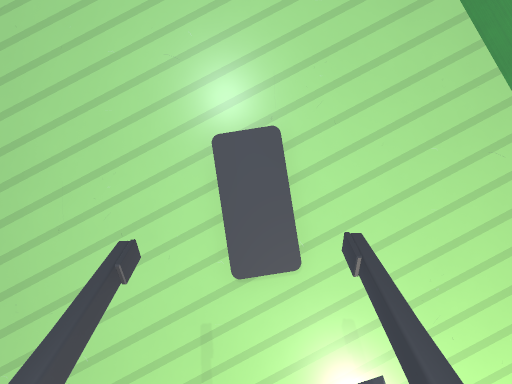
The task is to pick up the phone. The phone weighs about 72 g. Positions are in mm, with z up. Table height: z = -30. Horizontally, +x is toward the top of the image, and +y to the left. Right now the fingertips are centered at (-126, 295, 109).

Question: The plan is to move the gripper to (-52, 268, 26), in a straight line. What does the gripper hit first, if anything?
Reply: Nothing

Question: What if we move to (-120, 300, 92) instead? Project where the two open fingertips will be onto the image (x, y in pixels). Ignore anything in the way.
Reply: (143, 230) and (323, 224)

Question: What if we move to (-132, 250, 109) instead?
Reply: (226, 259) and (430, 252)

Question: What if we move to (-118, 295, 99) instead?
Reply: (147, 229) and (336, 223)

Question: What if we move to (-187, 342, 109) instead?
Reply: (44, 368) and (249, 362)

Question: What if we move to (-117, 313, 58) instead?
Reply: (145, 221) and (293, 216)

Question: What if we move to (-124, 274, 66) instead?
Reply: (198, 233) and (352, 227)
